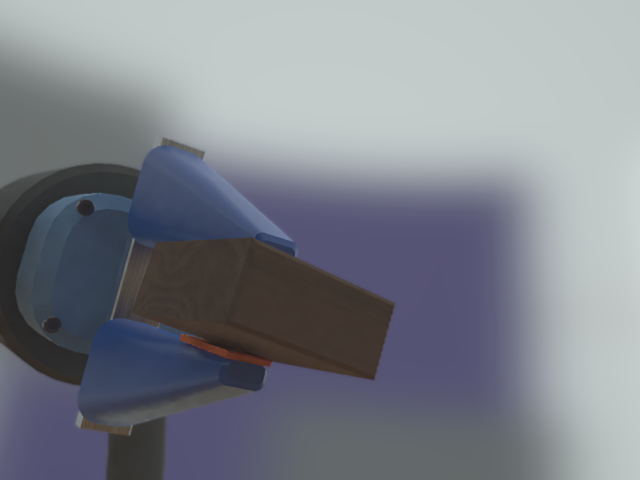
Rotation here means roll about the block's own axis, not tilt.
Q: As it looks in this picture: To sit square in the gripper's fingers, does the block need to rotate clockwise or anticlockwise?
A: Anticlockwise

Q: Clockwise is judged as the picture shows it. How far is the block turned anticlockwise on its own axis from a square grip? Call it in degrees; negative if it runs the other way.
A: -6

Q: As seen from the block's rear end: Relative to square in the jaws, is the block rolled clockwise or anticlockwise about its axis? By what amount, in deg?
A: Anticlockwise, 6 degrees
